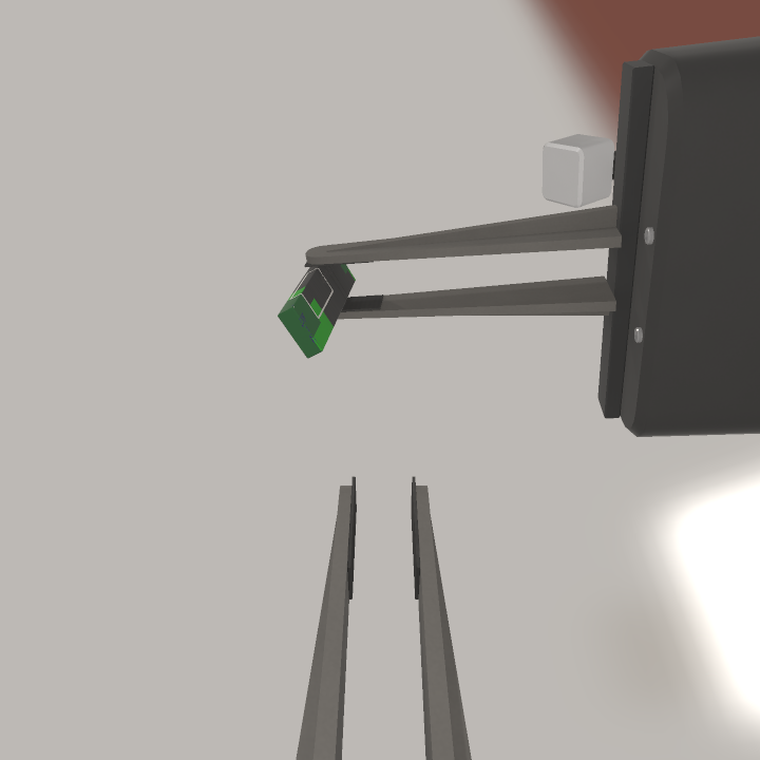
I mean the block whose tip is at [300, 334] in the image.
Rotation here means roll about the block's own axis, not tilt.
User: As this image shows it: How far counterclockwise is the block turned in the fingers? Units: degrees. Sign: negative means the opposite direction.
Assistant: +24
